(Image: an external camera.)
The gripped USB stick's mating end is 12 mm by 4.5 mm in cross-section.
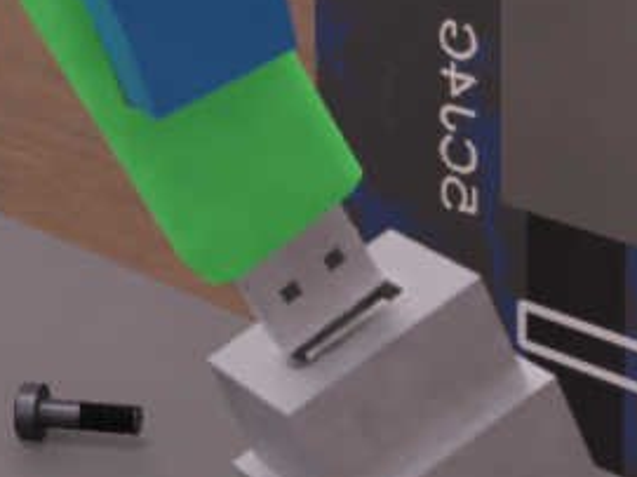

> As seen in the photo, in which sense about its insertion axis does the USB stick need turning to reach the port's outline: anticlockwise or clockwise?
anticlockwise

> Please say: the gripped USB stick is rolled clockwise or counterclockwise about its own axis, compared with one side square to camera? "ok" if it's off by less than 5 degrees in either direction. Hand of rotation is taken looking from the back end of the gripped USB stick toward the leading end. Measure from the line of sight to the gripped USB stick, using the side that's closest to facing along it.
counterclockwise

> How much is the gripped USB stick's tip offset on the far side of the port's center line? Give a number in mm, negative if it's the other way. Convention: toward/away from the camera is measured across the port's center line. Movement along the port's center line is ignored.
-0.3

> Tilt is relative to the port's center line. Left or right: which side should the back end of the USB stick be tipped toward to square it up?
Right

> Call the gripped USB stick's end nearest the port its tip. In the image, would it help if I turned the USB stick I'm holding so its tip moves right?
No

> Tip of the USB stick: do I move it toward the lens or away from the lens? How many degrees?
Toward the lens, 2°

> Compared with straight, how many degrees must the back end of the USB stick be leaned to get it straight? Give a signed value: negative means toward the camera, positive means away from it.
+2°

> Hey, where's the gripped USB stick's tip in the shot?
(327, 310)

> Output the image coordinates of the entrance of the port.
(340, 318)

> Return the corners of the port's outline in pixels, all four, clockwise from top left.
(276, 346), (377, 274), (405, 290), (303, 363)

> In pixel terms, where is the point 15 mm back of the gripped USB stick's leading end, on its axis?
(258, 195)

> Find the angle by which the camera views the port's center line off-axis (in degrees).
58

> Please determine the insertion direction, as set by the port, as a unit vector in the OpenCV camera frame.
[0.42, 0.83, 0.35]

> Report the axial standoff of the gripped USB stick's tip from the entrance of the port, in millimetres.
1.6

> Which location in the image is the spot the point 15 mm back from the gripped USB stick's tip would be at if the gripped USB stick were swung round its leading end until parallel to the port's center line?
(268, 187)

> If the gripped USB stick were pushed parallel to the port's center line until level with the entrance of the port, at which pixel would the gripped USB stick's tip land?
(333, 323)
